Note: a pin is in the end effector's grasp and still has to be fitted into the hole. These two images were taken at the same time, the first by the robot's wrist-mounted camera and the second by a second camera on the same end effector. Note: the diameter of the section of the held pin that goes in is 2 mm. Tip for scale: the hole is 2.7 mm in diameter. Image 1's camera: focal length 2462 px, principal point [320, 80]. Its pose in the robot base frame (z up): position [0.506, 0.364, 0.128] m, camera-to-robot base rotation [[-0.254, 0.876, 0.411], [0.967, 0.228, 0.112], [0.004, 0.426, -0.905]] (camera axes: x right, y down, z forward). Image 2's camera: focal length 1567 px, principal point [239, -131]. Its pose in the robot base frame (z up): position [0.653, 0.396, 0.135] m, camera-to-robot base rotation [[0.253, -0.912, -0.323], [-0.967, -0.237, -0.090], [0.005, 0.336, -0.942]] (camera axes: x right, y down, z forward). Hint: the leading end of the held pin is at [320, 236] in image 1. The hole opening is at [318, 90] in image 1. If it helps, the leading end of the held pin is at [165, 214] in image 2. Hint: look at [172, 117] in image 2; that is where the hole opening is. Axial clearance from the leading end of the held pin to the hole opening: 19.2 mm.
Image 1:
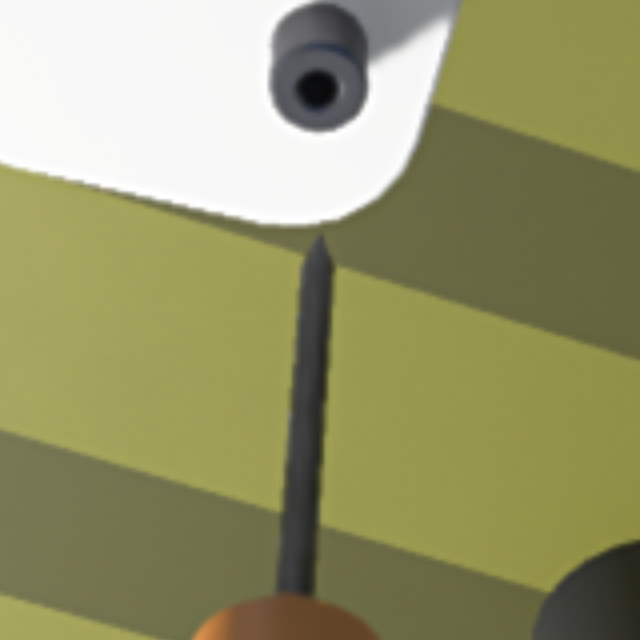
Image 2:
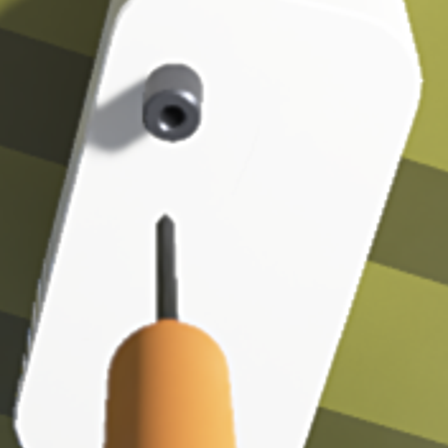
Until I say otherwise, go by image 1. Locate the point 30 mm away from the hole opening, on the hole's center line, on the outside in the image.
[321, 332]

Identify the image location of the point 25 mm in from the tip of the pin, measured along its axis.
[297, 554]

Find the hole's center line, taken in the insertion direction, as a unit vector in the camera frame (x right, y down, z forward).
[0.00, -0.43, 0.90]

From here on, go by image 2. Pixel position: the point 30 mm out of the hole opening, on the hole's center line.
[160, 280]

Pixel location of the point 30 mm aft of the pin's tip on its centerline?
[168, 364]

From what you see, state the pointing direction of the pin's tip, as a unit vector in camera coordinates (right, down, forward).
[-0.05, -0.17, 0.98]

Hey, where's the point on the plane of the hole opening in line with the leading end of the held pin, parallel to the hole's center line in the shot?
[172, 117]

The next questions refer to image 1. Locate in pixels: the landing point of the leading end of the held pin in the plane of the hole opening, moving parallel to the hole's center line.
[318, 92]

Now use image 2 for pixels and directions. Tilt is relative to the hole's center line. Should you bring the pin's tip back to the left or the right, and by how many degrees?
The right, 2.0°

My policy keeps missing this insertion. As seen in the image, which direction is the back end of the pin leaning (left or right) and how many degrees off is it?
Right, 2.0 degrees

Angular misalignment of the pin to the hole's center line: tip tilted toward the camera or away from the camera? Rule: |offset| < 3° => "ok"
Away

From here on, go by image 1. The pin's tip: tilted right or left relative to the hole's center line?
Right
